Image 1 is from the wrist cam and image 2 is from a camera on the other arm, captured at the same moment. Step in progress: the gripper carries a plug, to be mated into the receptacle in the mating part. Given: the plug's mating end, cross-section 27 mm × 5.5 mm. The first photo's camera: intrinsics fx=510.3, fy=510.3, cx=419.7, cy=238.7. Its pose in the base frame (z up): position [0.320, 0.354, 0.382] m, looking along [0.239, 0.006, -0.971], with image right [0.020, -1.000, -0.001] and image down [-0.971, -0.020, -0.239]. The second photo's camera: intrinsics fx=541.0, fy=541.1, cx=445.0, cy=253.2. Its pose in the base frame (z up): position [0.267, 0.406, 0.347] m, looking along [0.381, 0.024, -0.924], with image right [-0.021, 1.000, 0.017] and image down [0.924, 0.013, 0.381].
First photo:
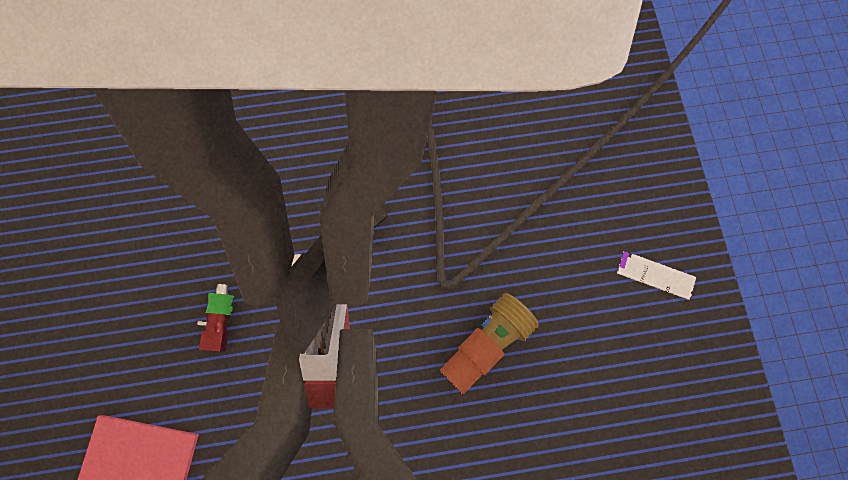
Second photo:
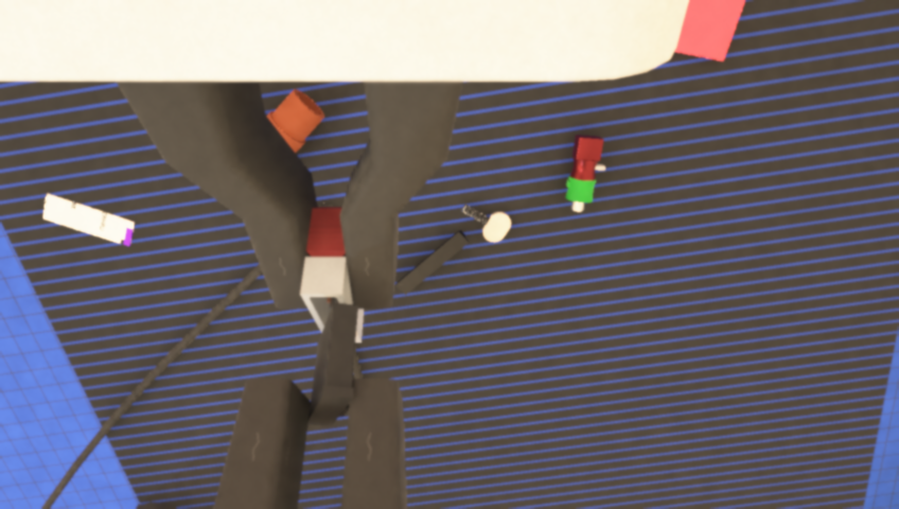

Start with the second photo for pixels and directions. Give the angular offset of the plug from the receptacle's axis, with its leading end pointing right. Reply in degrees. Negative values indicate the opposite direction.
0
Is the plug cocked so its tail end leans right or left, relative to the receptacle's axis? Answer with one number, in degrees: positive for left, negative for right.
0
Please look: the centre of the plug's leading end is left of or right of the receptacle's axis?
Right
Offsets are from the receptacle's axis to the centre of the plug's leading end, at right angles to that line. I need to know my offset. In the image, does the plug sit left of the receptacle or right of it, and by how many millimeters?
Right of it, 0.8 mm
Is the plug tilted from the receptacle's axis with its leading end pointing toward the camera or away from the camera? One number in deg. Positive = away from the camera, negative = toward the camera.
0
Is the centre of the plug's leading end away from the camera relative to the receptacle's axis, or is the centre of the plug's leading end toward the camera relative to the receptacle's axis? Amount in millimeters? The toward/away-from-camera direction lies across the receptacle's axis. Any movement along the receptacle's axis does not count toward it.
2.2 mm toward
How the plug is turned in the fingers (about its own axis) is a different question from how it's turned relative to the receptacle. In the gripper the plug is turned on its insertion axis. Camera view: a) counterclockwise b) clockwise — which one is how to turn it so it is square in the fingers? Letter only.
a
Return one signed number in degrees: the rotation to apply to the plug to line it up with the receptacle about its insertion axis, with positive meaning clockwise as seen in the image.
-19
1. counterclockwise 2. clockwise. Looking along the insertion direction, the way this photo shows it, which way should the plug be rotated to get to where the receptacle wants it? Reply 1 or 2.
1
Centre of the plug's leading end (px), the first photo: [317, 317]
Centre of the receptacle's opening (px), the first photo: [323, 317]
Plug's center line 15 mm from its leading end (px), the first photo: [311, 278]
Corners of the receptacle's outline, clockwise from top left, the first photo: [320, 285], [339, 285], [328, 354], [305, 354]
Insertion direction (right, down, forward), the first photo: [-0.01, 0.79, 0.61]
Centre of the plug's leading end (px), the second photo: [336, 325]
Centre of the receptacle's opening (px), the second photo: [333, 320]
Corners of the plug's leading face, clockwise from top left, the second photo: [333, 301], [359, 305], [339, 344], [317, 342]
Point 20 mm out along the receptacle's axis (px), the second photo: [324, 403]
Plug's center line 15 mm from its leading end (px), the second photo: [330, 388]
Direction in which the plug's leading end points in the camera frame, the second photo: [0.00, -0.87, 0.49]
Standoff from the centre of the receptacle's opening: 2.0 mm
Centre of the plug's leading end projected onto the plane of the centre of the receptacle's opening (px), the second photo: [337, 317]
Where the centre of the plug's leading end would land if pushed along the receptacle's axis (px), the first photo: [318, 322]
